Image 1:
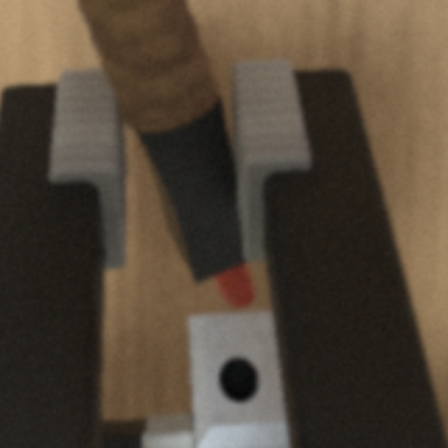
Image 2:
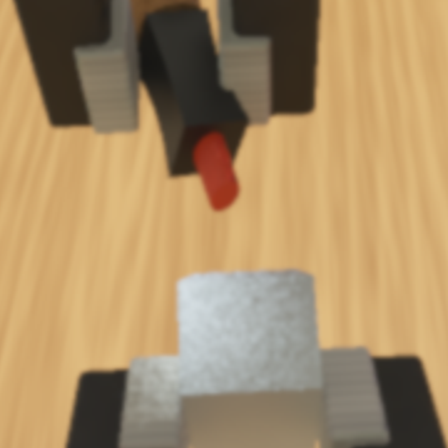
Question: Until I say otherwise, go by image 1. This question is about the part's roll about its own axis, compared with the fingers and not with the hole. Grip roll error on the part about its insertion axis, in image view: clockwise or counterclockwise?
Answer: counterclockwise
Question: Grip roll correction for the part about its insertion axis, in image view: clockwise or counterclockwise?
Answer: clockwise
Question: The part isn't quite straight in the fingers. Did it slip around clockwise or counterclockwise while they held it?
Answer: It slipped around counterclockwise, 15 degrees.
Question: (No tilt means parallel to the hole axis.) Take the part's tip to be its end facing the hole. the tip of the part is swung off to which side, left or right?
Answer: right
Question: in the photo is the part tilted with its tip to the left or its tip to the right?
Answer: right
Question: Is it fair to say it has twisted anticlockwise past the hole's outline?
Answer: Yes
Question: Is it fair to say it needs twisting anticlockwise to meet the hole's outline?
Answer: No
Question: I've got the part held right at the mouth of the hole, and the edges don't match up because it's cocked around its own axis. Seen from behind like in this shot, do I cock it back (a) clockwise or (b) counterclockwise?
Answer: a
